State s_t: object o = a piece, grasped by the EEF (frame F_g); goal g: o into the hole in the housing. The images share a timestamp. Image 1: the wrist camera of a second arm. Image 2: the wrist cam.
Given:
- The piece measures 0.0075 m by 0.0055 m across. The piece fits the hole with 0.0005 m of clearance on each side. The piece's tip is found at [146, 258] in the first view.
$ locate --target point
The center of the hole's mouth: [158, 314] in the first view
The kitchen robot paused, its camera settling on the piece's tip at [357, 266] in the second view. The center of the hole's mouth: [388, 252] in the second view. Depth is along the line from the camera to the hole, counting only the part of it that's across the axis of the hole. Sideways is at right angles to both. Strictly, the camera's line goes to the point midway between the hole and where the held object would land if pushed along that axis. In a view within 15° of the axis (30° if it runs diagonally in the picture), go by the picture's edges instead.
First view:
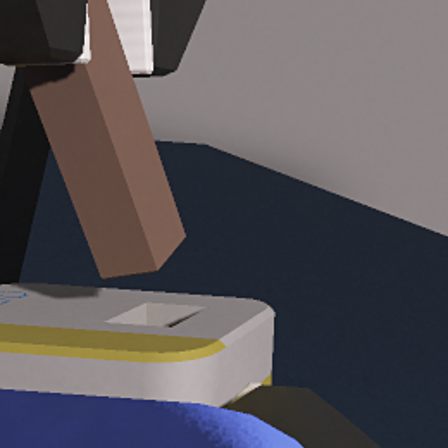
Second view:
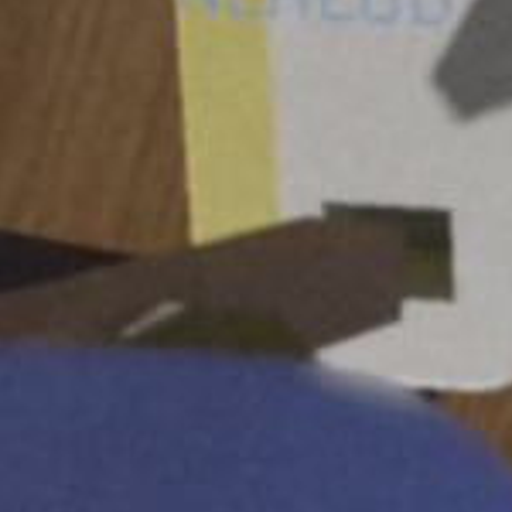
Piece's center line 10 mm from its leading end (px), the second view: [232, 304]
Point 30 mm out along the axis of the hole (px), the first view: [170, 14]
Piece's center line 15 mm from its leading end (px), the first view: [96, 118]

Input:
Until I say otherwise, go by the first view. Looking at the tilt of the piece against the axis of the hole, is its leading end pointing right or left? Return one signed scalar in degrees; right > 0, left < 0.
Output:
+18
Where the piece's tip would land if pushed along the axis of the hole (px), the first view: [143, 312]
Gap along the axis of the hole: 6 mm

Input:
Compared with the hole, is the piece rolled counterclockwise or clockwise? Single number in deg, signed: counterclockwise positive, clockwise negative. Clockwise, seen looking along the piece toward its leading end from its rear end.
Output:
+2

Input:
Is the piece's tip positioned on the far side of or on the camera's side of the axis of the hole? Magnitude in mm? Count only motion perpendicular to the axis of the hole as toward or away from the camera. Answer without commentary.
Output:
Far side, 1 mm

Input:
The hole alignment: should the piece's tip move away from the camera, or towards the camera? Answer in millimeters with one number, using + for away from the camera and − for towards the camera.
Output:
-1

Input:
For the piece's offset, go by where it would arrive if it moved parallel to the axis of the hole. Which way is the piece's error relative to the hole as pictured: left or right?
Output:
Left

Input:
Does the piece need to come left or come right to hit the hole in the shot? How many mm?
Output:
Right, 1 mm
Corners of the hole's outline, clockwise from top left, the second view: [321, 200], [452, 208], [455, 303], [326, 295]

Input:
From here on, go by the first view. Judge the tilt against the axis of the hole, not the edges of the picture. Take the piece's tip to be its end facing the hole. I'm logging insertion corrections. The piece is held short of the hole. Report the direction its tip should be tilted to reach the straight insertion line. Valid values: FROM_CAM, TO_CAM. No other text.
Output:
TO_CAM

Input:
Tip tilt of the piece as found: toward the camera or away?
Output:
As found, the tip is tilted 12° away from the camera.
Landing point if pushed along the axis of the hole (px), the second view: [393, 227]
